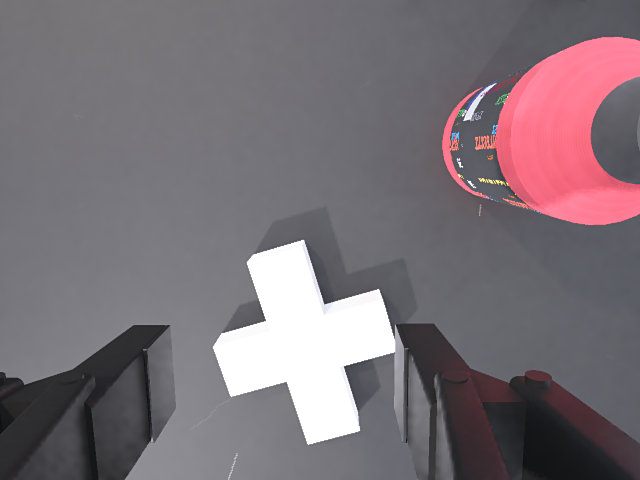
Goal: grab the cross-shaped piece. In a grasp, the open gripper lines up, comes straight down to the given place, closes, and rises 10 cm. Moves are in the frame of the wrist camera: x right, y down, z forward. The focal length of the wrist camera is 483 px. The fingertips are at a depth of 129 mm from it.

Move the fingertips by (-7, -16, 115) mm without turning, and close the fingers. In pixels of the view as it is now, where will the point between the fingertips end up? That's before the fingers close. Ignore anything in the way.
(286, 274)

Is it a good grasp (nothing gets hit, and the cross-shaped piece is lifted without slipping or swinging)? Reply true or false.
true

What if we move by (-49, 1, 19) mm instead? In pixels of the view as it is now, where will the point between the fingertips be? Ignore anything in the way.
(127, 354)

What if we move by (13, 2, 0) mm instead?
(331, 373)

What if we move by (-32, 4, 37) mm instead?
(198, 349)
